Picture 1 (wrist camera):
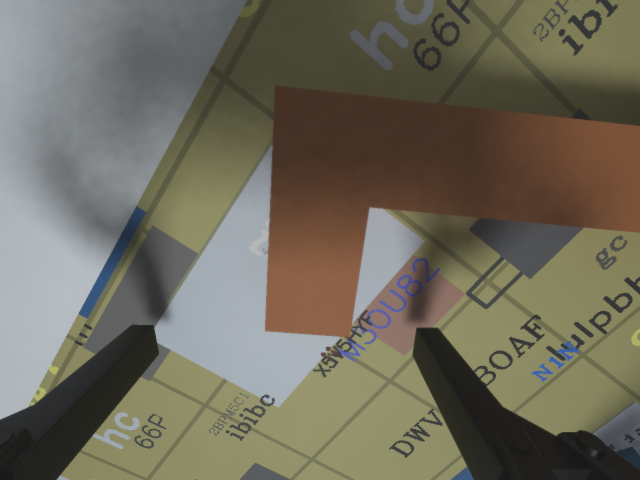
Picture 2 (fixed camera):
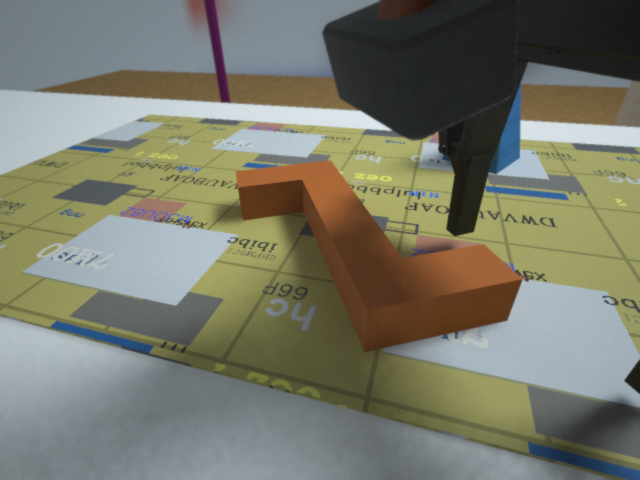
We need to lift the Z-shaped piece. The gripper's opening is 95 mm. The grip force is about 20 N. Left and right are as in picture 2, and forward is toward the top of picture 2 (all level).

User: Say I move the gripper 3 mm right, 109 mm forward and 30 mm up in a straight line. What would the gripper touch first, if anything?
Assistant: Nothing
